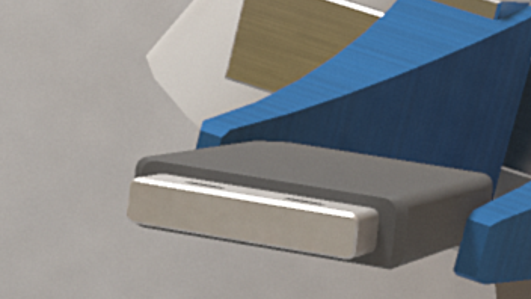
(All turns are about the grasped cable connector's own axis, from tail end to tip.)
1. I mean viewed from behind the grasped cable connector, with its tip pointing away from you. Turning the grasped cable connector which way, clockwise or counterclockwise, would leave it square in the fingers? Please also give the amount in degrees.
9° counterclockwise
